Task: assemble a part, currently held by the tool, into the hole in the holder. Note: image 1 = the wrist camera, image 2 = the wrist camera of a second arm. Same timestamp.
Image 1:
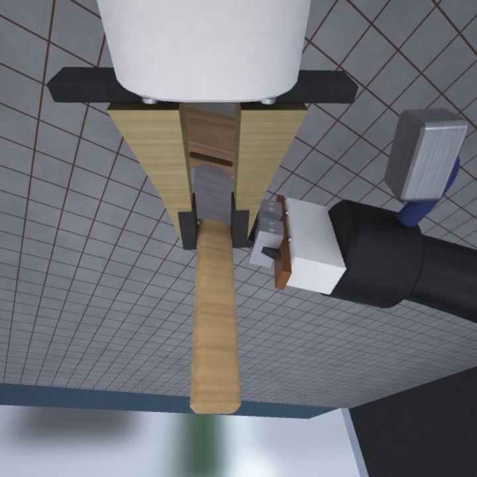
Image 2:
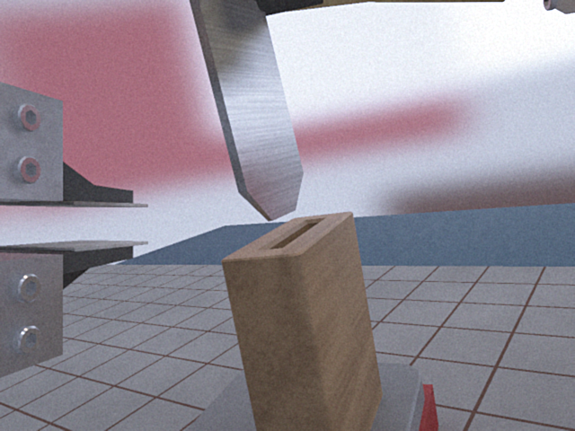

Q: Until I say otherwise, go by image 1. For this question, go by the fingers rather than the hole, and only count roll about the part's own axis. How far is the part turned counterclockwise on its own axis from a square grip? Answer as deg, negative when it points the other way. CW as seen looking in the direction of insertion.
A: -22
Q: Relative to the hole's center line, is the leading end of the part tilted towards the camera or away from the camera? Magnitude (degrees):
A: 4° towards
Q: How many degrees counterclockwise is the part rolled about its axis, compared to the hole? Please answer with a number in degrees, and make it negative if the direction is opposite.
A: -6
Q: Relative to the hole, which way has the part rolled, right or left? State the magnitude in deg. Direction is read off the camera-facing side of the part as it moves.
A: 6° right
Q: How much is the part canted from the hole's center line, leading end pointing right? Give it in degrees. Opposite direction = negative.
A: +1
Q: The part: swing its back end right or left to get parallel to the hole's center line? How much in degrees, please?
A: 1° right
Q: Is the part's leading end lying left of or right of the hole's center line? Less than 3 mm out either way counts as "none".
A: none
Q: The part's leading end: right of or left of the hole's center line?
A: right
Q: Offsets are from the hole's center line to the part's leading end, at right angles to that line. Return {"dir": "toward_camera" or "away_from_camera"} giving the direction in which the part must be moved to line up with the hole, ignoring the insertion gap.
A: {"dir": "toward_camera"}
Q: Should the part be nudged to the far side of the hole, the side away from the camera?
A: No
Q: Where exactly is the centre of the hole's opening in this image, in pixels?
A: (211,160)
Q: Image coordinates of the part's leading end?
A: (214,166)
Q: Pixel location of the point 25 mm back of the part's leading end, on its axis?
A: (214,193)
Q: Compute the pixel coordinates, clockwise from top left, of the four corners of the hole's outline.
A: (190,152), (233,162), (231,167), (189,157)
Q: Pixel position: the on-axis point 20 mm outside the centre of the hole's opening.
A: (212,178)
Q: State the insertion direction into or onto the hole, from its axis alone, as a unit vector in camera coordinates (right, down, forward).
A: [-0.08, -0.73, 0.68]
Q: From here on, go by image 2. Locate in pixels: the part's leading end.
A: (282,215)
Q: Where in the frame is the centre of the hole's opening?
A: (295,232)
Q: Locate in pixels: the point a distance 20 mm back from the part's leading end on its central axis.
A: (261,129)
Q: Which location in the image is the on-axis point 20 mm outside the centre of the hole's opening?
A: (279,146)
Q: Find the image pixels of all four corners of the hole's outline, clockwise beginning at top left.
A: (262,248), (307,220), (322,218), (280,247)
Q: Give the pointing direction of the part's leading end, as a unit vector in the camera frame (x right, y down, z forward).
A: [0.24, 0.96, 0.11]
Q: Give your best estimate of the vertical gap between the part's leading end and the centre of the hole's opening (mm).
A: 4.5
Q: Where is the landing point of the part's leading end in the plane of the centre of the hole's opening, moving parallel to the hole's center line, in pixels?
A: (286,234)
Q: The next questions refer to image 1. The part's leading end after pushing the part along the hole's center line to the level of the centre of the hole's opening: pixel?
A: (214,163)
